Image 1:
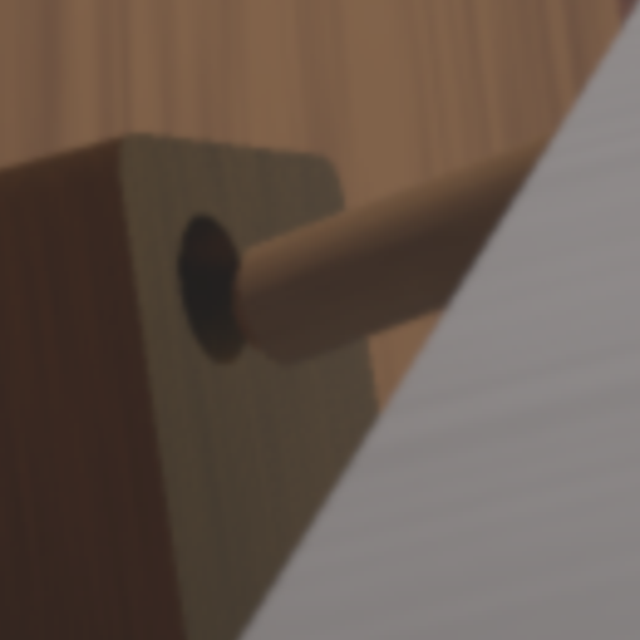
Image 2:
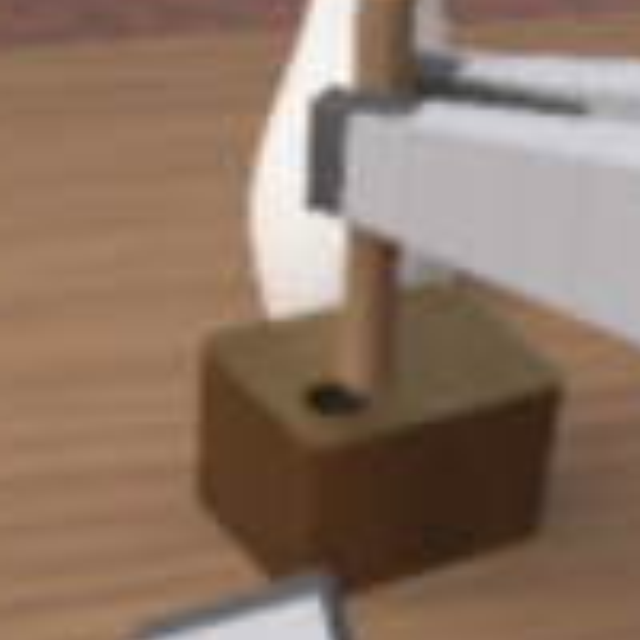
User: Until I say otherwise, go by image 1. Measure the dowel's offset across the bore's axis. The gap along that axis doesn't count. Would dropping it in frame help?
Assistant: No
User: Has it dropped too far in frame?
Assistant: Yes
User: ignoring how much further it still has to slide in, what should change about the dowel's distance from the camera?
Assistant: make it farther
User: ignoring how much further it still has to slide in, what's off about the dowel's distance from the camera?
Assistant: it's too close
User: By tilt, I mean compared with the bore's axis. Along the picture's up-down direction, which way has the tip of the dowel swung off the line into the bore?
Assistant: Downward
